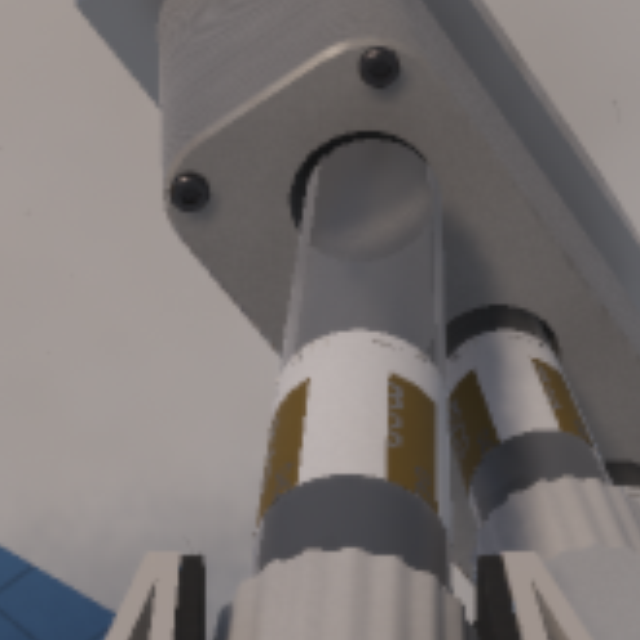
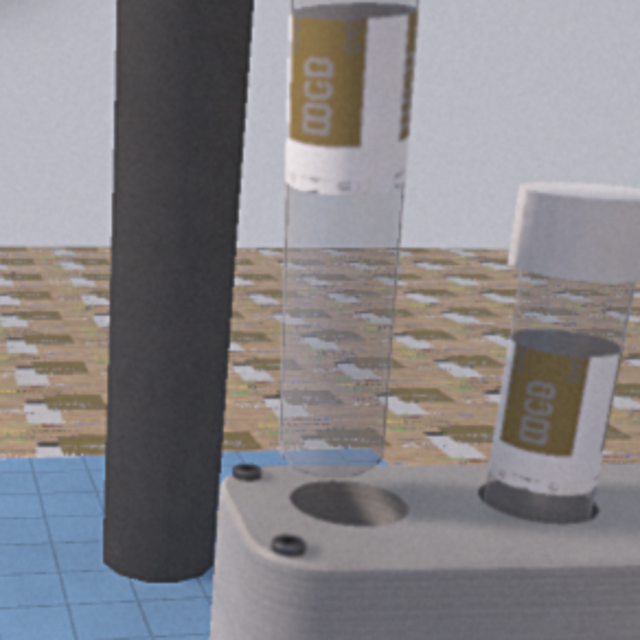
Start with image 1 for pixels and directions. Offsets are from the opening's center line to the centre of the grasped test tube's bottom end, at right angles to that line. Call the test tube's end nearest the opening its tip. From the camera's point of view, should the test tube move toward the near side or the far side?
Toward the far side.
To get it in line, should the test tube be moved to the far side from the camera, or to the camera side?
To the far side from the camera, 3.7 mm.
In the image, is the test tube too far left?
No
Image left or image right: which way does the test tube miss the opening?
Image right
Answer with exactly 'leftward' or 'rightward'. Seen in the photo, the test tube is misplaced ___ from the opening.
rightward
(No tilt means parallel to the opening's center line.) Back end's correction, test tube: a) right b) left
a
